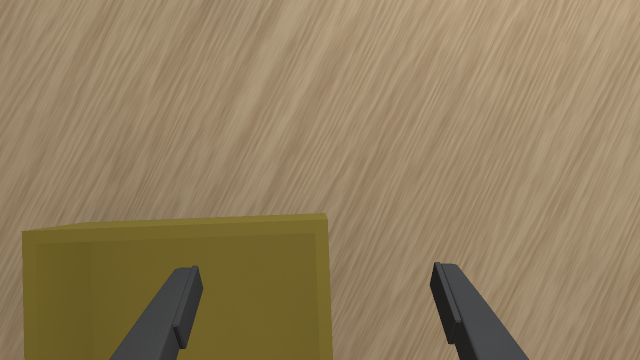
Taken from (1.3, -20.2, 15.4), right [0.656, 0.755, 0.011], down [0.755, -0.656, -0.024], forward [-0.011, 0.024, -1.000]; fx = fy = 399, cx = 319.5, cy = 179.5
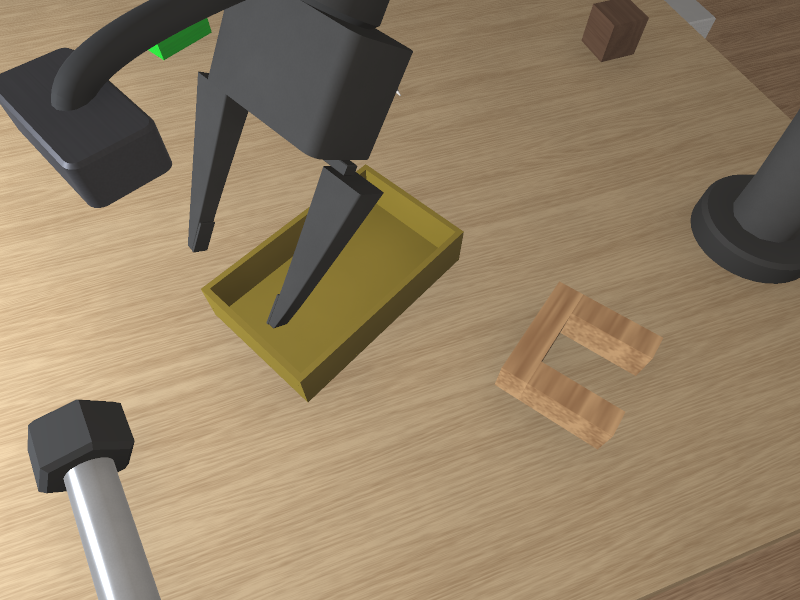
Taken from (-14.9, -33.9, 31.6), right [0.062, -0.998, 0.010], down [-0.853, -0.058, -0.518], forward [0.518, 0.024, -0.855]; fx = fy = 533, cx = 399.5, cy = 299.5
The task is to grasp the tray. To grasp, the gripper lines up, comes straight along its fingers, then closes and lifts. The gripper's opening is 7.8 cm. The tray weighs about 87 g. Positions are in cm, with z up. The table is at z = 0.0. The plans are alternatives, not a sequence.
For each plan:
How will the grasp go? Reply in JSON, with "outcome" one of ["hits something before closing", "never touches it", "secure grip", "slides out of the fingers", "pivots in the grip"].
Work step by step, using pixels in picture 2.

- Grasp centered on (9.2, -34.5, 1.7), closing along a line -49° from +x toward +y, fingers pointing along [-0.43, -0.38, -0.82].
Open fingertips: (381, 257) and (467, 205)
Their height above the table: 1.7 cm
Way in: clear.
The fingers overlap it by 2.3 cm from their tips.
Width at the pads: 0.7 cm
Once gripped, the pads press on it head-on.
Weight: about 87 g
Center of mass: (340, 277)
The pads can hold that.
Answer: {"outcome": "secure grip"}

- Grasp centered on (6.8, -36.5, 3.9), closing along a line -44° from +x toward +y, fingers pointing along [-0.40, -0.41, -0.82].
Open fingertips: (413, 272) and (497, 209)
Their height above the table: 3.9 cm
Way in: clear.
Between the pads: nothing. They close 0.4 cm short of it.
Answer: {"outcome": "never touches it"}
